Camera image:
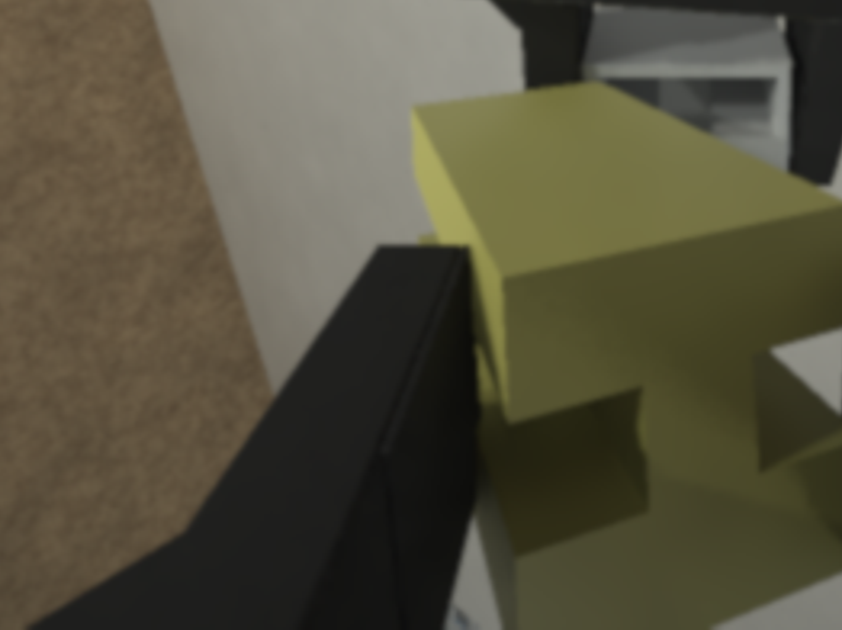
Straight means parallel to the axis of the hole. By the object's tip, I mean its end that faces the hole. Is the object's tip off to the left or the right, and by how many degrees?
The left, 20°

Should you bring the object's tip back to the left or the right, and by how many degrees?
The right, 20°

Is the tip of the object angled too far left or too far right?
Too far left

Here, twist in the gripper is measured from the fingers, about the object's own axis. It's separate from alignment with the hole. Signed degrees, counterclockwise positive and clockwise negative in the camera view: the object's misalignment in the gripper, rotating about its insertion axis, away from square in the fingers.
4°

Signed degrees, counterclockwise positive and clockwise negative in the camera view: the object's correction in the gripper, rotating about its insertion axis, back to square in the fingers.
-4°

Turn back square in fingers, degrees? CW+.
+4°

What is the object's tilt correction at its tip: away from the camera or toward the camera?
The tip needs 21° toward the camera.

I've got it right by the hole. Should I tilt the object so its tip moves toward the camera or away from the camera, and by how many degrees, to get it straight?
Tip toward the camera, 21°

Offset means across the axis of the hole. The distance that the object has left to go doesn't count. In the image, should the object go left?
No
